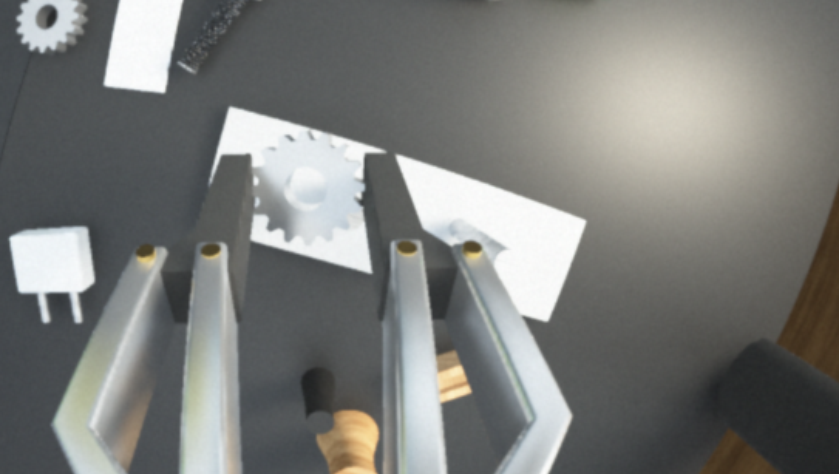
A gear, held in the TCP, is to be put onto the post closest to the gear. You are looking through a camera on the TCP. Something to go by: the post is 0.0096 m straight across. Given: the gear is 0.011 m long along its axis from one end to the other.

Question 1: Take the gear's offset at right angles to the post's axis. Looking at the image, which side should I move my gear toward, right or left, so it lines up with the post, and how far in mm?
Right, 12.5 mm

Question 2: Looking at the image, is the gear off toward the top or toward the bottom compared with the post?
It's off toward the top of the image.

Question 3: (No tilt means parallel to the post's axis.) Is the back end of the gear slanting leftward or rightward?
It slants leftward.
